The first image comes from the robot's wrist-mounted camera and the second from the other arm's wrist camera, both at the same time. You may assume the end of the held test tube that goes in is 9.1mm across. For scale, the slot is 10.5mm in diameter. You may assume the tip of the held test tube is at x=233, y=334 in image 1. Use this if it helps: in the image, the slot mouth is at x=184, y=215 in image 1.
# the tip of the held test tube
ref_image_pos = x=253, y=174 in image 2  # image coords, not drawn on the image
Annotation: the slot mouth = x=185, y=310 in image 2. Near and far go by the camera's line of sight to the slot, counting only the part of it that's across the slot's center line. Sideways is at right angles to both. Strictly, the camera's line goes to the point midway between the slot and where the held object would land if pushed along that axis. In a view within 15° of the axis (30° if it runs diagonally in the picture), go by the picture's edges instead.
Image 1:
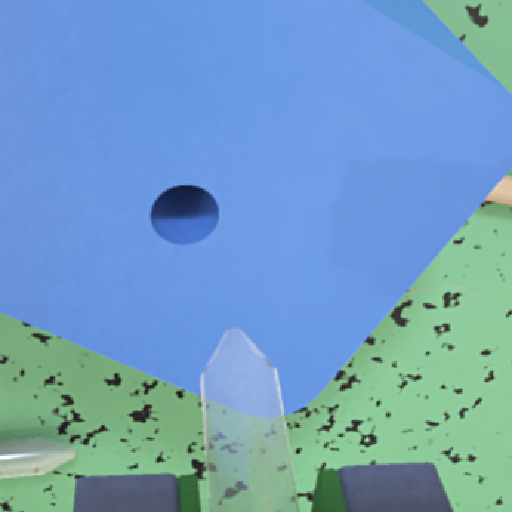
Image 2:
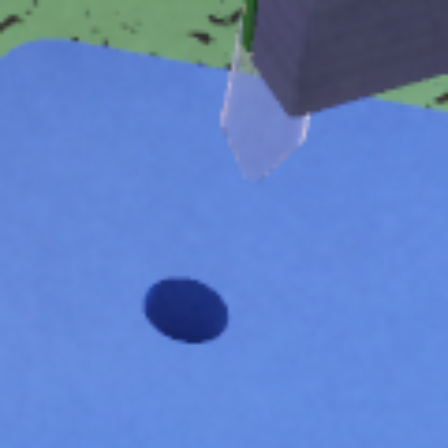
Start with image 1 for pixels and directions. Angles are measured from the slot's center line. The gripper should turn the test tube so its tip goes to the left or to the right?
So the tip goes to the left.
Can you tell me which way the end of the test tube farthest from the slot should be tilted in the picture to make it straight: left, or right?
Right
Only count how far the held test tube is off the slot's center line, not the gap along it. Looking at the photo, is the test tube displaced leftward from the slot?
No
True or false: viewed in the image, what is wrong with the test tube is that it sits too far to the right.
True
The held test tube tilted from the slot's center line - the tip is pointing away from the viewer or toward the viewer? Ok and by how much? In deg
3° toward
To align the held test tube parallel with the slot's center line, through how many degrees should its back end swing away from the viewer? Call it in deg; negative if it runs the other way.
-3
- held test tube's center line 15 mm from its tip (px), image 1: x=244, y=423
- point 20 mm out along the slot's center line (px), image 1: x=195, y=289
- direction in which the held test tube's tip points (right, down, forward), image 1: [-0.02, -0.59, 0.80]
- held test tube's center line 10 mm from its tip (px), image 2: x=265, y=114
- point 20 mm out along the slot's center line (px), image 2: x=218, y=206
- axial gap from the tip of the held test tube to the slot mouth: 30.1 mm
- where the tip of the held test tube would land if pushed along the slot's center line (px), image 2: x=200, y=335
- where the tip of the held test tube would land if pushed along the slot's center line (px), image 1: x=211, y=214
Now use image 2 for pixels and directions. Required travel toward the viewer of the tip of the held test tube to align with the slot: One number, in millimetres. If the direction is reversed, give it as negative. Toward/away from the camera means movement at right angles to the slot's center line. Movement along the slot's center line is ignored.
-3.1
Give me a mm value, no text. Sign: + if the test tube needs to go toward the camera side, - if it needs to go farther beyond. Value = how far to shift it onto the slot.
-3.1
